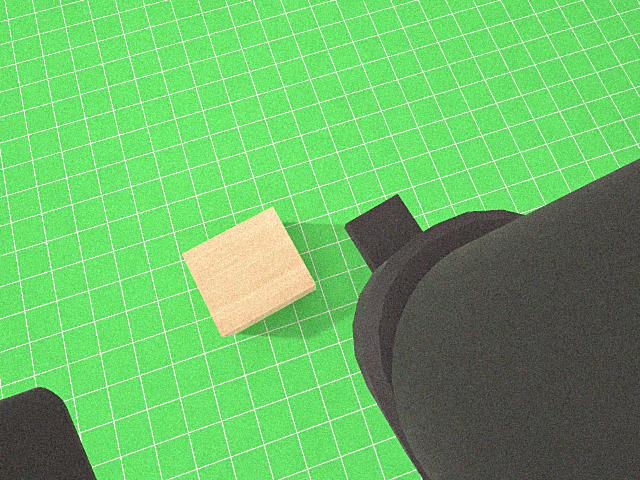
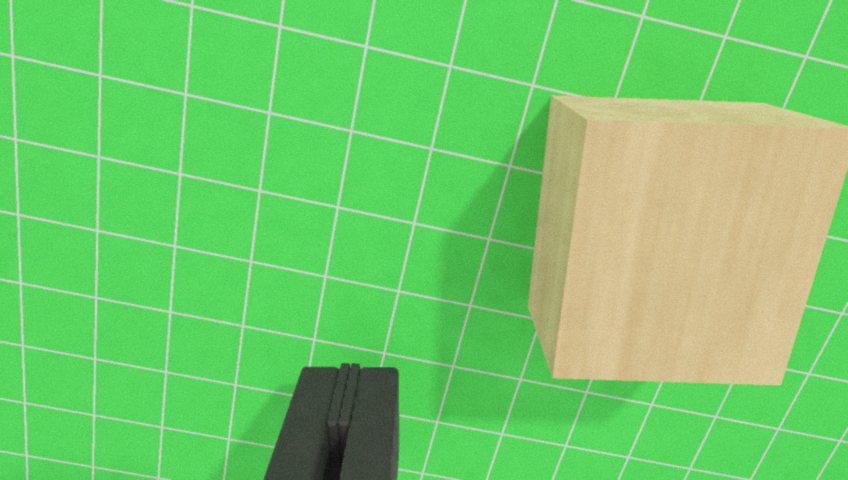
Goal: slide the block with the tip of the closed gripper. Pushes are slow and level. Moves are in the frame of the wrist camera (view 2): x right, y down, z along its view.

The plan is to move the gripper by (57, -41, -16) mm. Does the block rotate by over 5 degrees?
No.

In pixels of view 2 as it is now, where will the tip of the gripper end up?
(631, 223)
